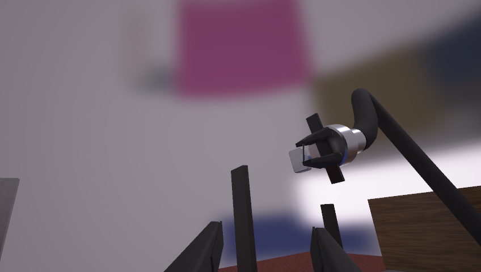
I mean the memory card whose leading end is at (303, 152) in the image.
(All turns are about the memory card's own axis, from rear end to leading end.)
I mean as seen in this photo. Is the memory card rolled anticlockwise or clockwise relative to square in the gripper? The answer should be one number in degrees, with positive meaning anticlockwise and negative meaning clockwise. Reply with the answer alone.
-19
